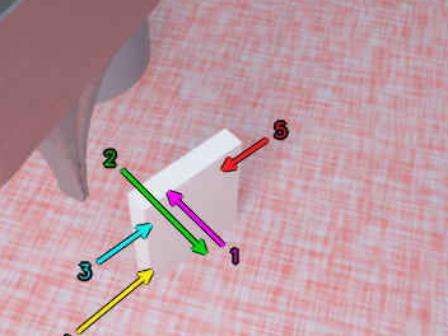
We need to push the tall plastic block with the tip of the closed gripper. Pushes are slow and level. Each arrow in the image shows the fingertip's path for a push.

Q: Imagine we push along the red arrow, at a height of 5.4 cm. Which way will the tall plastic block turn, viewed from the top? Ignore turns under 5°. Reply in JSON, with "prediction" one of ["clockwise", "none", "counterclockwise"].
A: {"prediction": "none"}
